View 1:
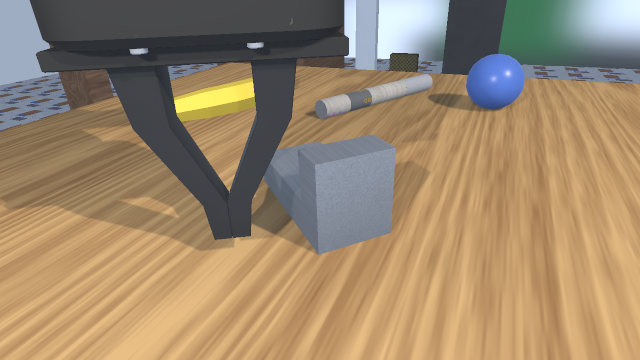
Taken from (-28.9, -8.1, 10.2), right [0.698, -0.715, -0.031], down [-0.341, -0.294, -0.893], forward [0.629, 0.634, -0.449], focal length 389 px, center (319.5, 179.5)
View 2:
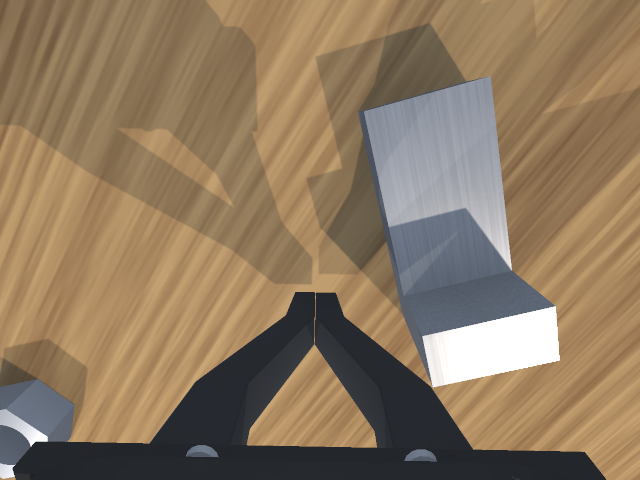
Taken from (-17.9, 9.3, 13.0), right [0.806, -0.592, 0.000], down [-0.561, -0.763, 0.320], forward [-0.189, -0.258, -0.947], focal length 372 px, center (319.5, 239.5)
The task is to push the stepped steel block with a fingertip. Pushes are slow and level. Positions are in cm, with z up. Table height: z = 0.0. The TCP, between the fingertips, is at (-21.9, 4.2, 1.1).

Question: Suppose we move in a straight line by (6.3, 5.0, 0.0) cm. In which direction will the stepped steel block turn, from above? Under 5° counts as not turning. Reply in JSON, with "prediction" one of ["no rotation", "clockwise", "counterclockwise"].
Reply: {"prediction": "clockwise"}
